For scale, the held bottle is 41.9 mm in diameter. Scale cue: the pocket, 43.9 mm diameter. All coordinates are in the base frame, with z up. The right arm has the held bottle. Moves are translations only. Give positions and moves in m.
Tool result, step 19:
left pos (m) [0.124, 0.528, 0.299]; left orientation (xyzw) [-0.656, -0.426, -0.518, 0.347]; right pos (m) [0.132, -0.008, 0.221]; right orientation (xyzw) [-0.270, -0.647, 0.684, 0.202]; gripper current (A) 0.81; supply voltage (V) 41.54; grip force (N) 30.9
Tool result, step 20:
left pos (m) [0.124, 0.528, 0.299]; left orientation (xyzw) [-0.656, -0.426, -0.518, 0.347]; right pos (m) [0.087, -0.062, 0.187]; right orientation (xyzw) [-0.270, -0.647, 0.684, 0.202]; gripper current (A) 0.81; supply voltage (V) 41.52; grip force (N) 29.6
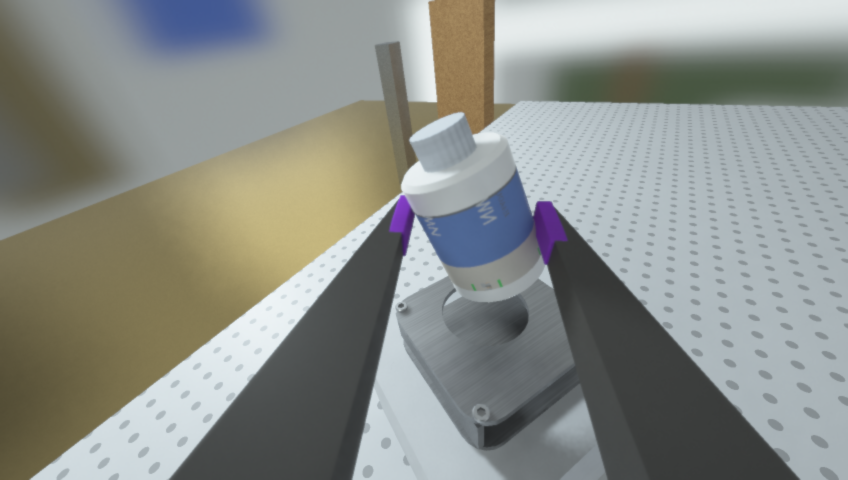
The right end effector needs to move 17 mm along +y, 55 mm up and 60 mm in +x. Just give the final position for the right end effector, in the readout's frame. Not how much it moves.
[0.147, -0.045, 0.242]
